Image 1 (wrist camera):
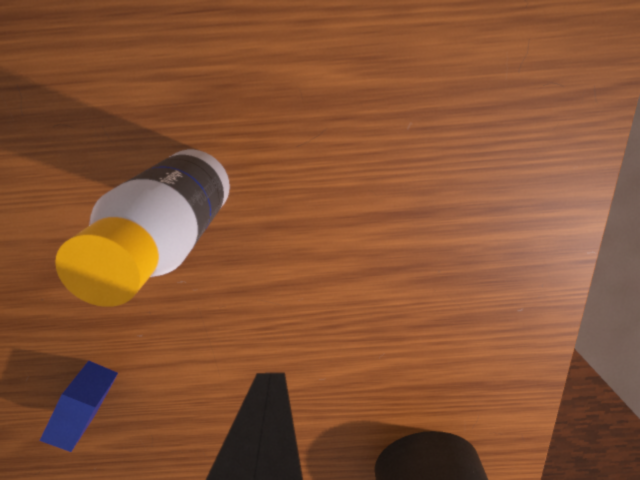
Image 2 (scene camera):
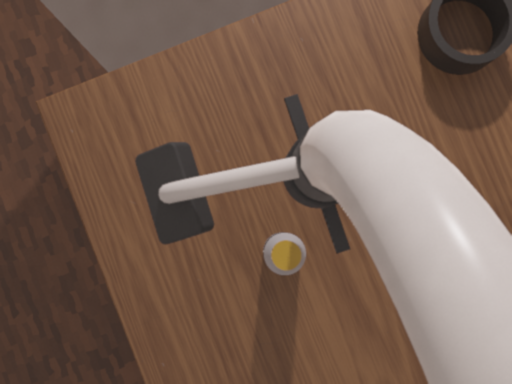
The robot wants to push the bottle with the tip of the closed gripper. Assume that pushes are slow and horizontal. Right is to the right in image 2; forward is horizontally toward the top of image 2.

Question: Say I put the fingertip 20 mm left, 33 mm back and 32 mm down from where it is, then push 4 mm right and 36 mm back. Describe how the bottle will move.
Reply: It starts to tip over.
